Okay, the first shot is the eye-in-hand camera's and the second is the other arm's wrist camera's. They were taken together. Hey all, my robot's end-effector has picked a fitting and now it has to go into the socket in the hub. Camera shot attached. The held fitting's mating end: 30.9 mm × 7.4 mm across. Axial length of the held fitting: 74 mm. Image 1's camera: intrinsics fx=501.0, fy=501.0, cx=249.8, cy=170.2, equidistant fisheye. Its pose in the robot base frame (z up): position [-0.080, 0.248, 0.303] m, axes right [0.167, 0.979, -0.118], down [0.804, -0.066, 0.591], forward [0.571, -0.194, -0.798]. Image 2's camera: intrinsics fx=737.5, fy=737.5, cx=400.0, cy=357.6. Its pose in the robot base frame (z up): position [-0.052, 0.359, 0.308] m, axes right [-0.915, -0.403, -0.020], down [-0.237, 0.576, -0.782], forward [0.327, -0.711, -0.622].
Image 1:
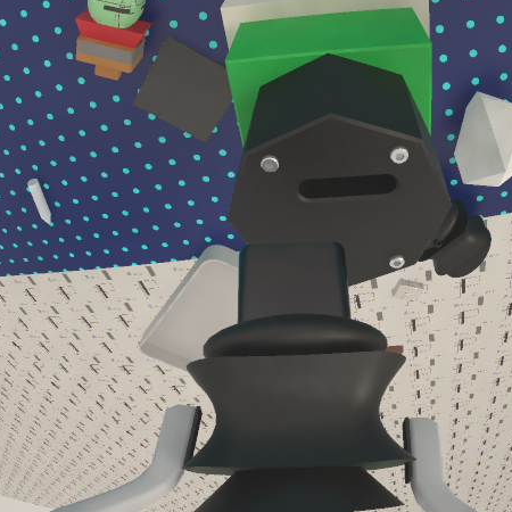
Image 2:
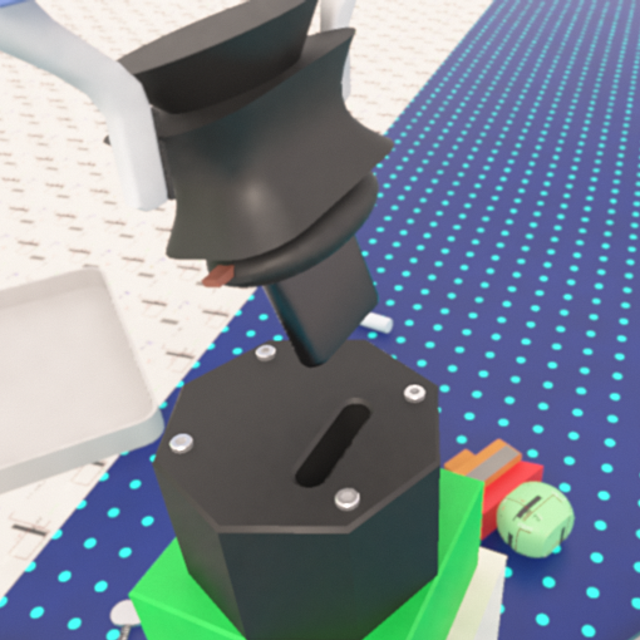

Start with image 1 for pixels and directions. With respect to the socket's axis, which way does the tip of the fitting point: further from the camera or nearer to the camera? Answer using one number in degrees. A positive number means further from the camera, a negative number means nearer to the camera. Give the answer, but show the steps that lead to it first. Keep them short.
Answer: If it were straight, the fitting would be seen about 45° from end-on
It's seen about 61° from end-on
Its tail end leans 61 - 45 = 16° further from the camera, so its tip points nearer to the camera
Answer: -16

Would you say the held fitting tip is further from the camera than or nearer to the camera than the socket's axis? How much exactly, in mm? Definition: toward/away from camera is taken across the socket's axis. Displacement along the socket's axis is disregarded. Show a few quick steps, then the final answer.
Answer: Image 1: tip at [291, 249], socket at [347, 188]
Image 2: tip at [342, 331], socket at [333, 439]
Let g be the gap along the axis, d the offset away from image 1's camera, and s the offset to the right in image 1
s ≈ -16.7 mm
In image 1 it looks 16.6 mm out along the axis: 0.62 g + 0.78 d + 0.07 s = 16.6
In image 2 it looks 5.0 mm across the axis (right is positive): -0.8 d - 0.61 s = 5.0
Solving: g = 20.5 mm, d = 6.5 mm
Answer: 6.5 mm further

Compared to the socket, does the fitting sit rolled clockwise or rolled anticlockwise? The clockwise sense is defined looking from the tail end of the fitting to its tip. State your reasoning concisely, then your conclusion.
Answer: Across its tip, its midline runs from [242, 250] to [340, 246]
Matched to the socket, that would run from [243, 253] to [340, 244]
So it's rolled about 7° clockwise
Answer: clockwise

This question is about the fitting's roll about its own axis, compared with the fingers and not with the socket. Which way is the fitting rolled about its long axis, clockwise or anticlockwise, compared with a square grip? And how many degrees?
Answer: 1° clockwise

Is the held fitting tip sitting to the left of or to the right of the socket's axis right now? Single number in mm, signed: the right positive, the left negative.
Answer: -16.7

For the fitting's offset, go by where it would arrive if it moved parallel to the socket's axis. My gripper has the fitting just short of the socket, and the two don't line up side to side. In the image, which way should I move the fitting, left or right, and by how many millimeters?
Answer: Right, 16.7 mm

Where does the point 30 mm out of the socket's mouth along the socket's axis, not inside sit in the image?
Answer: [350, 258]

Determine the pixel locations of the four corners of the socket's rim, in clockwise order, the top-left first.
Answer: [297, 182], [396, 175], [396, 195], [300, 201]

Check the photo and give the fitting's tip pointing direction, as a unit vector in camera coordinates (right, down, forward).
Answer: [0.01, -0.79, 0.61]

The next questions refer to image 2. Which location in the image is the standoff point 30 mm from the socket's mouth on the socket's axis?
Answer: [323, 343]

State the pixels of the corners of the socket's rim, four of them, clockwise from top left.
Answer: [348, 398], [374, 405], [317, 487], [288, 478]

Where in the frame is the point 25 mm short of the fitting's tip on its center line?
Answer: [304, 244]

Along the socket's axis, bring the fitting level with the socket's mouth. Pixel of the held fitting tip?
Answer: [347, 392]

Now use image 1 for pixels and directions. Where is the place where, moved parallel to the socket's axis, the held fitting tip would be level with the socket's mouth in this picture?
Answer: [295, 204]
